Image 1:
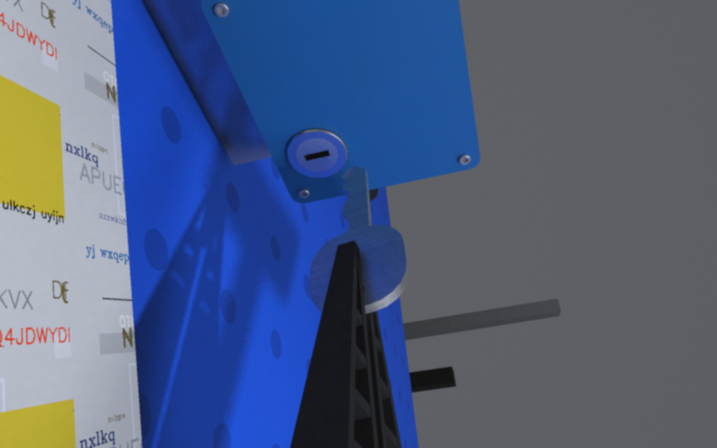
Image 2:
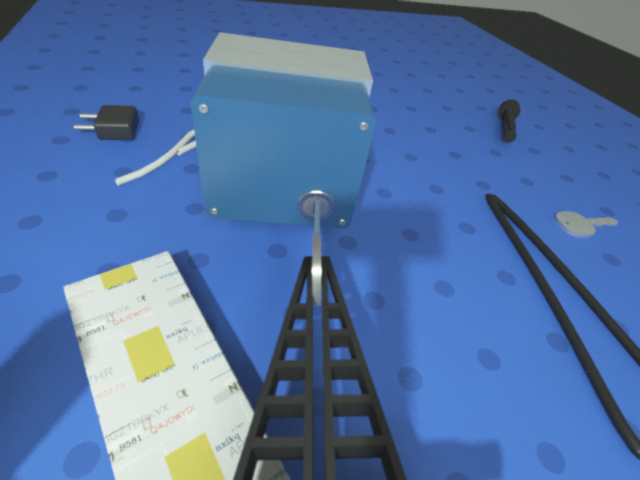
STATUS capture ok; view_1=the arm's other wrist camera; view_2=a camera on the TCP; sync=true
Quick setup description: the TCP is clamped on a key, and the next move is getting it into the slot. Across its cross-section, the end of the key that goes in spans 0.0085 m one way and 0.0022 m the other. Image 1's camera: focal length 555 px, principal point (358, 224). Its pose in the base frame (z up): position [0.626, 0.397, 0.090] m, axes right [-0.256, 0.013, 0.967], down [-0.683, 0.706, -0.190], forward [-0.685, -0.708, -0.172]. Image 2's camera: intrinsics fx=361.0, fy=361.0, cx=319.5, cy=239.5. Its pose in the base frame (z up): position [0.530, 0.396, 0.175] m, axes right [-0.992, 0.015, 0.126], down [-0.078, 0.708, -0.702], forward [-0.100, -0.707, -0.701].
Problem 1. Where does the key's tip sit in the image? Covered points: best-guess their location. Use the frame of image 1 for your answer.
(353, 169)

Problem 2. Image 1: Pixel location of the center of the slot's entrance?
(317, 155)

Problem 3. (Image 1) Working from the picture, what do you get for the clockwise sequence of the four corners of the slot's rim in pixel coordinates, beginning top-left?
(303, 155), (328, 149), (330, 155), (306, 160)

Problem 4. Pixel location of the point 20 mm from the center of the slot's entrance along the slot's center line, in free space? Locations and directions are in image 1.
(314, 193)

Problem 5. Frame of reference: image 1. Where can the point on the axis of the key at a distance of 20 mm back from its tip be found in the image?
(355, 210)

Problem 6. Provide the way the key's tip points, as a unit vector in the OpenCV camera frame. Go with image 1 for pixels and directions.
[-0.03, -0.69, 0.72]

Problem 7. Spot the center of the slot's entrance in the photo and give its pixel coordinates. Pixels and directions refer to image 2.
(315, 207)

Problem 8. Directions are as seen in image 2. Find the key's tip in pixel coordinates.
(317, 203)

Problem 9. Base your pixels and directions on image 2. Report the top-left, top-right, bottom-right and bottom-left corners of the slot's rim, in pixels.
(314, 200), (319, 201), (317, 213), (312, 213)

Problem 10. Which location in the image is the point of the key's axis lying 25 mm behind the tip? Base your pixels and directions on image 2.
(317, 237)

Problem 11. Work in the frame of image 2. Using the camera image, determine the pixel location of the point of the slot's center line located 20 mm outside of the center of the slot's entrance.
(316, 232)

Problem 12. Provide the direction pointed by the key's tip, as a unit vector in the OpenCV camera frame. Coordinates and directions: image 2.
[0.00, -0.69, 0.73]

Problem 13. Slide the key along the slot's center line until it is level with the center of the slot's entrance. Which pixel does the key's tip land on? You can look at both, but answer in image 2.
(316, 187)

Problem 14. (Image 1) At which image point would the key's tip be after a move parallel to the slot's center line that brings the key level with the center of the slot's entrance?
(353, 144)

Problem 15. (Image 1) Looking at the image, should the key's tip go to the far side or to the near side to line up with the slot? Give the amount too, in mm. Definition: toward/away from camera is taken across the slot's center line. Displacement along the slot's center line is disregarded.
5.2 mm to the far side

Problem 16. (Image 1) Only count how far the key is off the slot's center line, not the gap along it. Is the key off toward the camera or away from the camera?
toward the camera

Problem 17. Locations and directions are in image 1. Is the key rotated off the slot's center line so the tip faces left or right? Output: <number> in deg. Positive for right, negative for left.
-1

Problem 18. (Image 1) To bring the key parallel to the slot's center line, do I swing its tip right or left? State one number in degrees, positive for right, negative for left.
+1

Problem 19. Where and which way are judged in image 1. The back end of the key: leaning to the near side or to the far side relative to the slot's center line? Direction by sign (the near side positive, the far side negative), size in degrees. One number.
+1

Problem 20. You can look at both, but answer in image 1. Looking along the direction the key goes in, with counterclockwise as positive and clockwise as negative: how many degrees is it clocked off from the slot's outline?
7°

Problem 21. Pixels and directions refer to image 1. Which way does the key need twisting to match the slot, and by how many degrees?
Clockwise, 7°

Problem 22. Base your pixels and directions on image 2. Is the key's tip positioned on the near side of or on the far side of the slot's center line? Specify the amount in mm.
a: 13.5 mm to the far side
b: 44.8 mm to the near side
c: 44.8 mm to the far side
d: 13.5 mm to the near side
d

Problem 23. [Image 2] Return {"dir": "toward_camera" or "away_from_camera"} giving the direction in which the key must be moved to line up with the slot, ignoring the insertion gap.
{"dir": "away_from_camera"}
